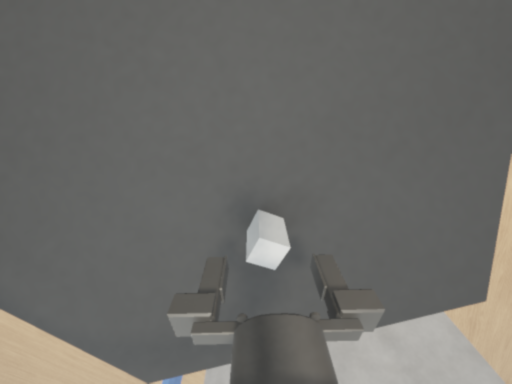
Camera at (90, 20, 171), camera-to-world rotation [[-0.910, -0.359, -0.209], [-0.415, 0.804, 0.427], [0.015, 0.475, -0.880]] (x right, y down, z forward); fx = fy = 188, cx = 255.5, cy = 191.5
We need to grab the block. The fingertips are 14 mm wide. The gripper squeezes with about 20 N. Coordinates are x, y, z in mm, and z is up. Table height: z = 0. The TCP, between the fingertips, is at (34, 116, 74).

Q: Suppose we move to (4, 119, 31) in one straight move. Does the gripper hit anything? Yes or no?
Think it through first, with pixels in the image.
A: Path of the gripper's tip: (269, 261) to (292, 236)
Height above the table: 74 mm to 31 mm
After 37 mm, a finger hits the block at (252, 249).
Answer: Yes

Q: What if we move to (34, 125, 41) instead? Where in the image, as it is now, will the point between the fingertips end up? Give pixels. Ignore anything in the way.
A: (262, 239)

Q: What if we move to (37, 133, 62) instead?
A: (256, 262)
